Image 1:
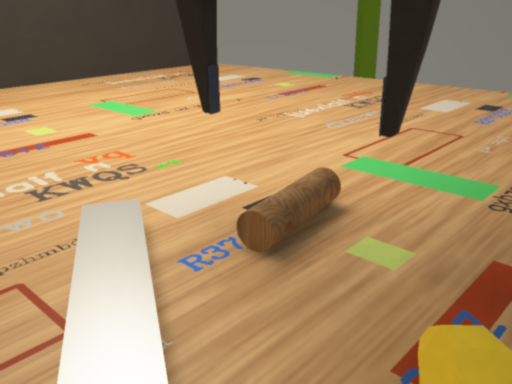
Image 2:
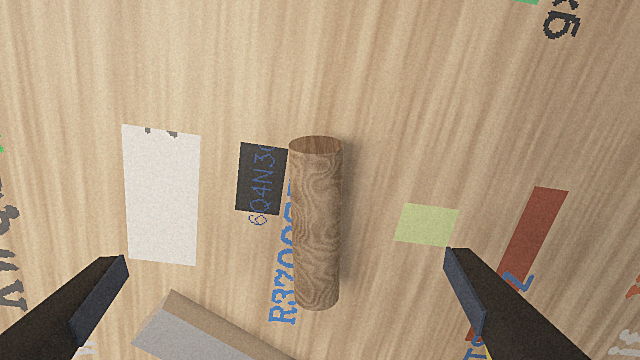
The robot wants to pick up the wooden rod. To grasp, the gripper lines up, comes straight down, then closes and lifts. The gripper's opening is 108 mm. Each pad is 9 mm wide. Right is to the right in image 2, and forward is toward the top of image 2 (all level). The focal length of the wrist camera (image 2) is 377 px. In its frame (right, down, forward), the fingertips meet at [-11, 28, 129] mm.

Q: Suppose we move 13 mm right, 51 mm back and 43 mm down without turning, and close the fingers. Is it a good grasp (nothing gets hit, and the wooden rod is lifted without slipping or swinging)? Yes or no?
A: Yes
